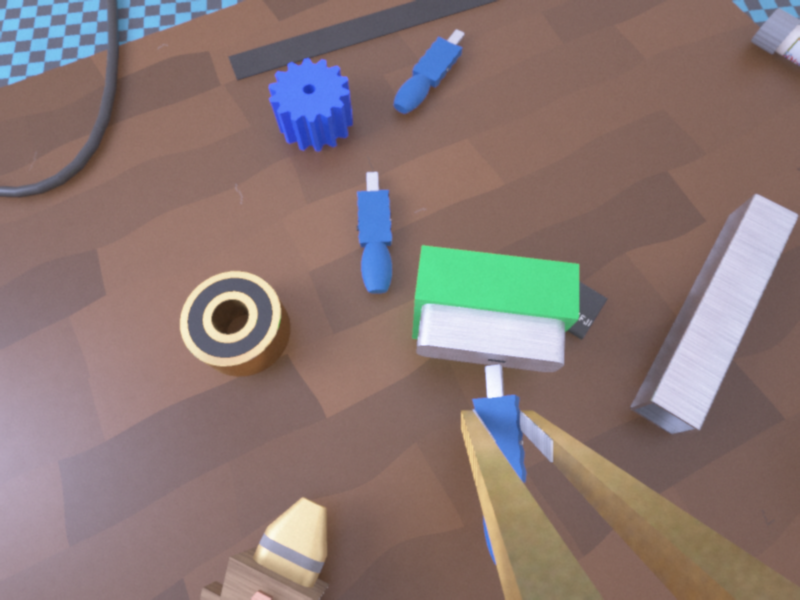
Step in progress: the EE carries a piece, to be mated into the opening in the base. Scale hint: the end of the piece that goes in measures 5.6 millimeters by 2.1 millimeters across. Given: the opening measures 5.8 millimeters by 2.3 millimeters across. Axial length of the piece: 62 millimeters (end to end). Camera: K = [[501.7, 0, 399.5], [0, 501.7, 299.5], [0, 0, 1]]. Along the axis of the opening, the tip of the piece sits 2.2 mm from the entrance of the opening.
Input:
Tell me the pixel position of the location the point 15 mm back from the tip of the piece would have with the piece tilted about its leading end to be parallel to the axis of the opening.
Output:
[490, 408]

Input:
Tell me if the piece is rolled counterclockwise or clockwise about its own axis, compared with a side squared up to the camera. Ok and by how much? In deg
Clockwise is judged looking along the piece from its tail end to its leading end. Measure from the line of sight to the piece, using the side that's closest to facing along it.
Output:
Hard to tell from this view: probably between 13° counterclockwise and 42° counterclockwise. I'd look again from closer, or from another side.

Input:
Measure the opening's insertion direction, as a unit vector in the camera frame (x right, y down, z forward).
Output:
[0.13, -0.93, 0.35]

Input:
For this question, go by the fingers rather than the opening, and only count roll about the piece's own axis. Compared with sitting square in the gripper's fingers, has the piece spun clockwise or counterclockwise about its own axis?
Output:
counterclockwise

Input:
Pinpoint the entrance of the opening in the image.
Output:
[496, 360]

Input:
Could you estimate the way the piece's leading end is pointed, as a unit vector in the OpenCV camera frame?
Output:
[0.00, -0.92, 0.38]

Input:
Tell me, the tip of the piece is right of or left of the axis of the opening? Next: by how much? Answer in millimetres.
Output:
1.0 mm left

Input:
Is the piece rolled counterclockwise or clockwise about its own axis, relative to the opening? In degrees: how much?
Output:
Unclear from this view: somewhere between 4° counterclockwise and 34° counterclockwise. A closer look or another angle would help.

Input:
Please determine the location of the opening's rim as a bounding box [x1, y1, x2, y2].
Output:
[488, 359, 505, 362]

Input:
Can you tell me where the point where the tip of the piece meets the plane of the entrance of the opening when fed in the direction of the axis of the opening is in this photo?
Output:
[493, 360]

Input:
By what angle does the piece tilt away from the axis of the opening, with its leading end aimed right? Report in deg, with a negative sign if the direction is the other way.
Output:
-8

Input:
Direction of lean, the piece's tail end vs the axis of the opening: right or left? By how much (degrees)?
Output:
8° right

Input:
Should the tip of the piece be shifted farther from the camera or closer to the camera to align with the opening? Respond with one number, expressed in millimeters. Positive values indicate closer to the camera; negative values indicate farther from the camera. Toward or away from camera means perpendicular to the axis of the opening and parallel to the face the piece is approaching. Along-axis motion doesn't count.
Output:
-0.7

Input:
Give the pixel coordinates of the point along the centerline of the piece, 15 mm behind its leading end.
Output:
[496, 409]

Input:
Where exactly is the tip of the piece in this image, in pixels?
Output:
[493, 366]

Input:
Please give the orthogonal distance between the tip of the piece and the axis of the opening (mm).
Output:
1.2
